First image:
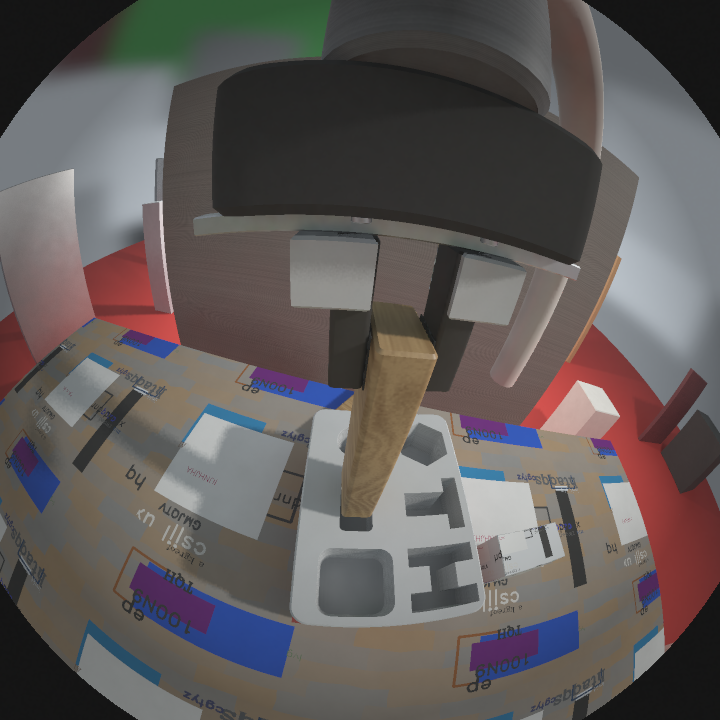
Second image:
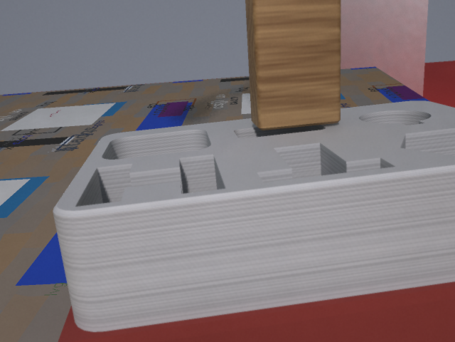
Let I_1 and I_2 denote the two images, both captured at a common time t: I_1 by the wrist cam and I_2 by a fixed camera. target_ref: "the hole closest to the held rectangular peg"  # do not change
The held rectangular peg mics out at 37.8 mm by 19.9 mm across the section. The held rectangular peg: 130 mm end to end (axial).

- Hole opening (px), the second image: (278,129)
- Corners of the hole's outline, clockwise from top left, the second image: (232,129), (313,120), (327,129), (238,139)
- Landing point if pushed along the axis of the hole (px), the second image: (295,127)
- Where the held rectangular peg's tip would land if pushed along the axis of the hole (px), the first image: (355,494)
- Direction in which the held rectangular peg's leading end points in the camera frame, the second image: [0.07, 0.95, 0.31]
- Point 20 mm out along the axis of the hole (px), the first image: (358,493)
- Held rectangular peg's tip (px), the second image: (294,122)
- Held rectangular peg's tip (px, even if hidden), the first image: (355,493)
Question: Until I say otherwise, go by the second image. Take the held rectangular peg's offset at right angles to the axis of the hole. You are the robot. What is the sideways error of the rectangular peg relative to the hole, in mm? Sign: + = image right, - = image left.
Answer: +7.7 mm
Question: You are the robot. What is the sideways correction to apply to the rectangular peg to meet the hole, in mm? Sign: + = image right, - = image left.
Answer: -7.7 mm
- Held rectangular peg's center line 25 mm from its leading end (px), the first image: (360,476)
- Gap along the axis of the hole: 2.2 mm
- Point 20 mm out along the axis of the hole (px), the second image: (275,85)
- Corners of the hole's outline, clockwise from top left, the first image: (341,479), (371,480), (372,531), (339,530)
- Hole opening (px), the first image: (356,504)
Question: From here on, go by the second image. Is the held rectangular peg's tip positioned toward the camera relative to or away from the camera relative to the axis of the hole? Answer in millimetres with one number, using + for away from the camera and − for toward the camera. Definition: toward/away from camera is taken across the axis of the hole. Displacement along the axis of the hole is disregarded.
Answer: +2.3
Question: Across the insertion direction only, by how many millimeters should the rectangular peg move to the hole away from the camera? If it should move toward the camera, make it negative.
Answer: -2.3 mm
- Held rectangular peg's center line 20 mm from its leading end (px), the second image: (293,78)
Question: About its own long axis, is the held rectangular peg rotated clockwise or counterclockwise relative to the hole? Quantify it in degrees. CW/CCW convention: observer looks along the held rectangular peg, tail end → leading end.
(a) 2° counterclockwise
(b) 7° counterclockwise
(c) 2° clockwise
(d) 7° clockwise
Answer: a
